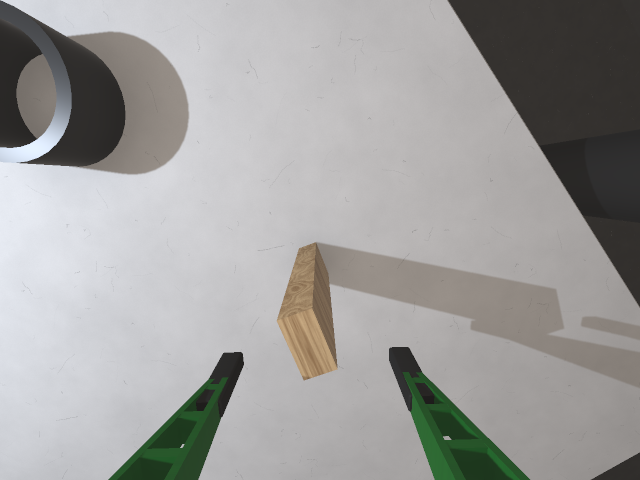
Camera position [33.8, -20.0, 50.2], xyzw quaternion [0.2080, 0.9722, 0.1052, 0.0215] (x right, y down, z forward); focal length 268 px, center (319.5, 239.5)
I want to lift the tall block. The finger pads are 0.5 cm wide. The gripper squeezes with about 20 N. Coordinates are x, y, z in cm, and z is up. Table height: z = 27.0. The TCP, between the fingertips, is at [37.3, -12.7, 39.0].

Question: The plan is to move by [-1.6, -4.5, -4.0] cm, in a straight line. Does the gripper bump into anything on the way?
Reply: No.

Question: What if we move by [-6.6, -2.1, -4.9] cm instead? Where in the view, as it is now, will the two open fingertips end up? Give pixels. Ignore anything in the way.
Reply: [344, 240] and [456, 237]

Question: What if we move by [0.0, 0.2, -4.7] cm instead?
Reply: [265, 314] and [371, 311]

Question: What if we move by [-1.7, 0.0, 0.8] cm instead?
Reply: [272, 357] and [429, 352]

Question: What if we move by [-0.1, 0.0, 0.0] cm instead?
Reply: [244, 358] and [389, 353]
